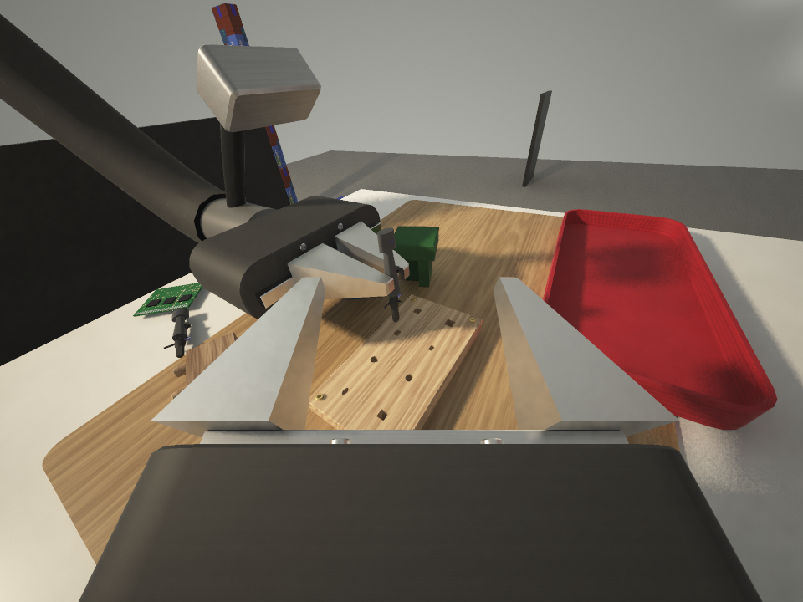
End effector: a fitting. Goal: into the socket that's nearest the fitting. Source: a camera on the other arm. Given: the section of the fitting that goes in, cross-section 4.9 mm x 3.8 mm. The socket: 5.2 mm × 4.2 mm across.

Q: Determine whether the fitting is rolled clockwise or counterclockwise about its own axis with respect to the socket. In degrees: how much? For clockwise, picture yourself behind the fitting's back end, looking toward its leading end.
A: Unclear from this view: somewhere between 17° clockwise and 30° counterclockwise. I'd look again from closer, or from another side.
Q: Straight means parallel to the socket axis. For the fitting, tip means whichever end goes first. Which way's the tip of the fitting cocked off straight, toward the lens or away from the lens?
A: Toward
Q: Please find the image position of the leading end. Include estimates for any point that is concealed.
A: (396, 320)
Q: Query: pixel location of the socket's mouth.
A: (397, 333)
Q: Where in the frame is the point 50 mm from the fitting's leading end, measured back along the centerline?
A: (387, 251)
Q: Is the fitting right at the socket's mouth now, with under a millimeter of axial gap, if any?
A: no
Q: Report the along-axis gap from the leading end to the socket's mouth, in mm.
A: 11.8 mm
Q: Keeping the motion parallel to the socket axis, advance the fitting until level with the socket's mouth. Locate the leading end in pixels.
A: (397, 333)
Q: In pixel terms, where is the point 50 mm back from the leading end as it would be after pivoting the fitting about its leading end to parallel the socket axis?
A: (388, 255)
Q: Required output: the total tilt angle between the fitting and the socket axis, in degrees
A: 6°
